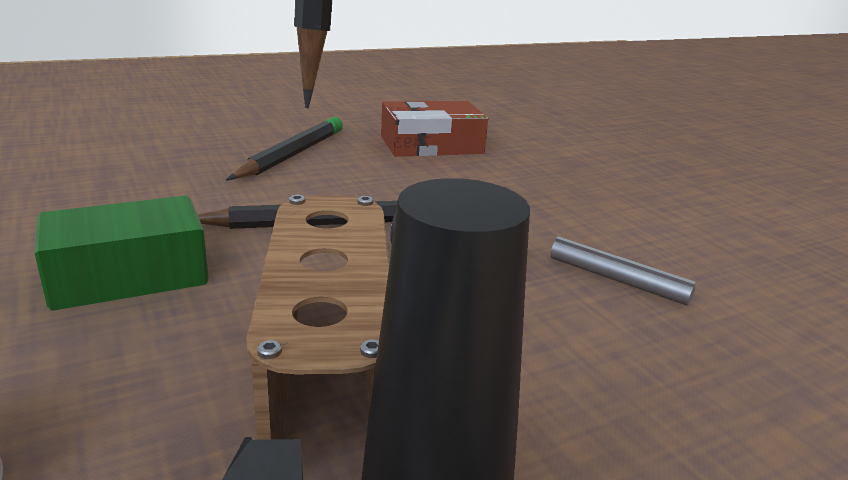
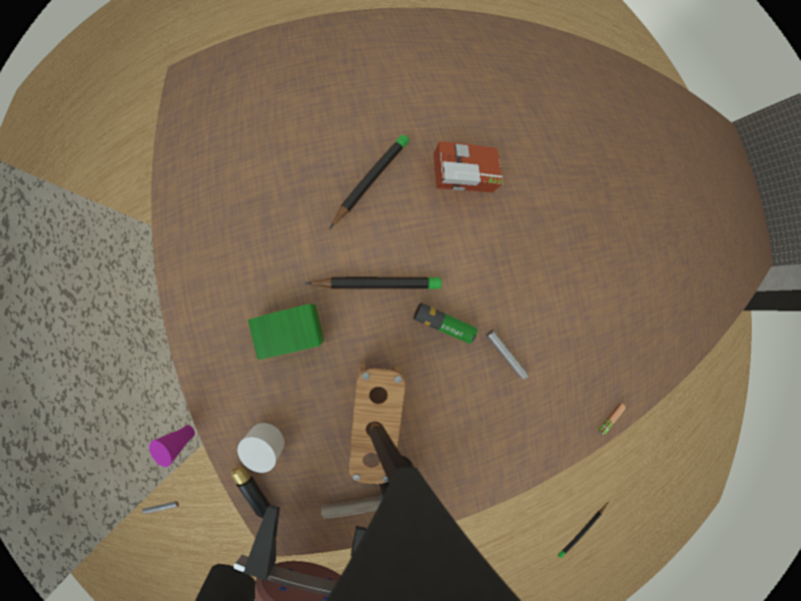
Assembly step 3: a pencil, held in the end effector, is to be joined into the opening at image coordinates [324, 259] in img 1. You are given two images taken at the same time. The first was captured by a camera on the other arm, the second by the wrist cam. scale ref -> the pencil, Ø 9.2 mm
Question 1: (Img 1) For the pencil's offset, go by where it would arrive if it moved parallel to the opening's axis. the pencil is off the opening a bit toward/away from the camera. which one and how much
away, 19.9 mm
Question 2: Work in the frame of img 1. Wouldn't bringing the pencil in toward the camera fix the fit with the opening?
Yes
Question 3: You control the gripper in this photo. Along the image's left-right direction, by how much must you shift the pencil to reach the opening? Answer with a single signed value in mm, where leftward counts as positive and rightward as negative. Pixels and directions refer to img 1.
-3.9 mm
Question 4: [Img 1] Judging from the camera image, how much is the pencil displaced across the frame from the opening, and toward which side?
3.9 mm toward the left
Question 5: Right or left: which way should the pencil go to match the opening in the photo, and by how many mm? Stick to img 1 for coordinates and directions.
Right, 3.9 mm
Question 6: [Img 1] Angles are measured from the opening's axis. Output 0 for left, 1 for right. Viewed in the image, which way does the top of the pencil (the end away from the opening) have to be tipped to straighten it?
0
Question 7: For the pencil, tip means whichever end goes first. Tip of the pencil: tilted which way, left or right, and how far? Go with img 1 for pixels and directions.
4.7° to the left
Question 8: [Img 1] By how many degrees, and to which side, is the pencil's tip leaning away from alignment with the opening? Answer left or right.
4.7 degrees, left
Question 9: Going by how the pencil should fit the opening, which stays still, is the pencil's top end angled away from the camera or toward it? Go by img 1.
The top end is angled 7.2 degrees away from the camera.
